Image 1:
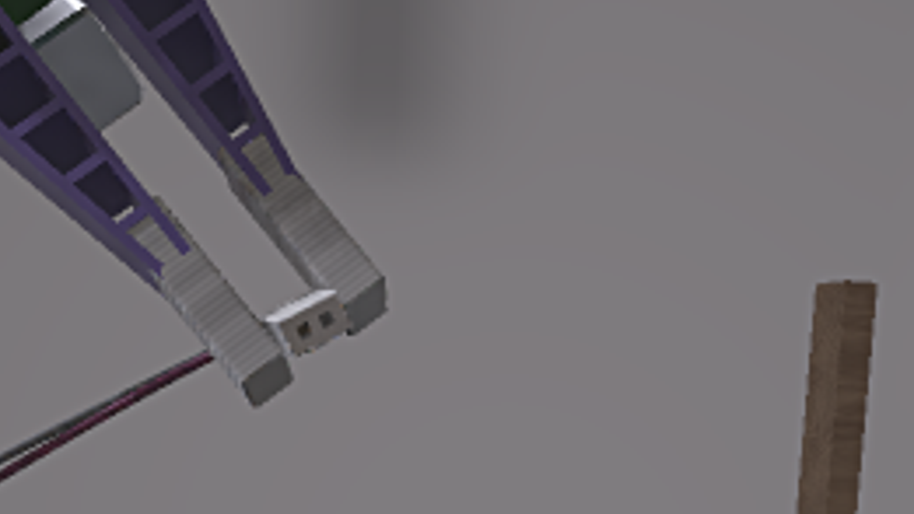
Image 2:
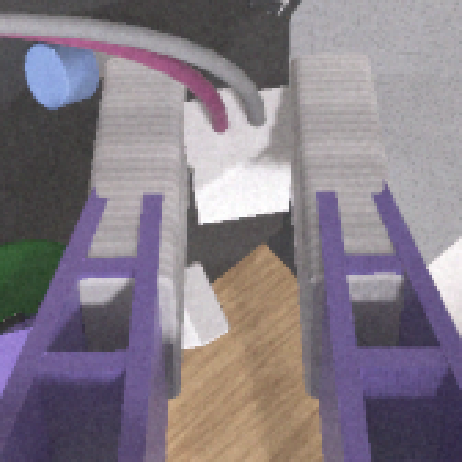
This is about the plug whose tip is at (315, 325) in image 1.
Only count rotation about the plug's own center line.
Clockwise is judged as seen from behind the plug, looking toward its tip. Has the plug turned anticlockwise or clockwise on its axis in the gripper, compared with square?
Anticlockwise
